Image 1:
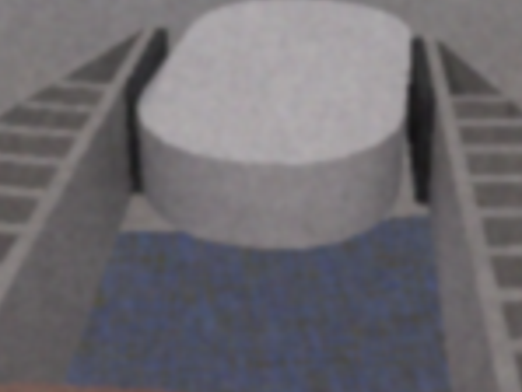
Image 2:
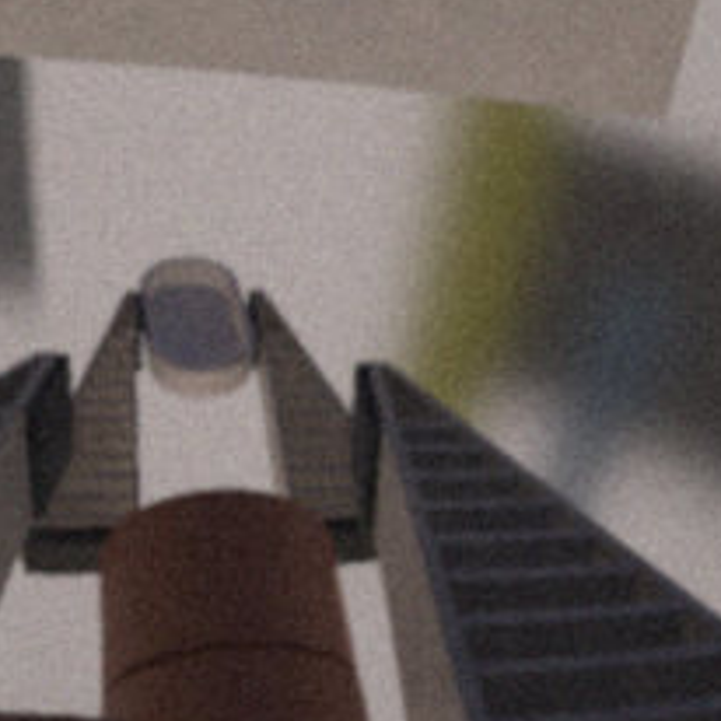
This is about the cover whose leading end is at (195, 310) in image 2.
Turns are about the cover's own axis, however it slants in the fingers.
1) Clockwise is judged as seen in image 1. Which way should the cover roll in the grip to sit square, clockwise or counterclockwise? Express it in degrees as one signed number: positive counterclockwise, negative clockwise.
+6
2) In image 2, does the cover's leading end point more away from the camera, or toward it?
Toward
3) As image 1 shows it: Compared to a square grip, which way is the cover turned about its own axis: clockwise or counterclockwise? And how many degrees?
6° clockwise
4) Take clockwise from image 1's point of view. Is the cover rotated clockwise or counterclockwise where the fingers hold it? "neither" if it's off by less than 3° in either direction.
Clockwise
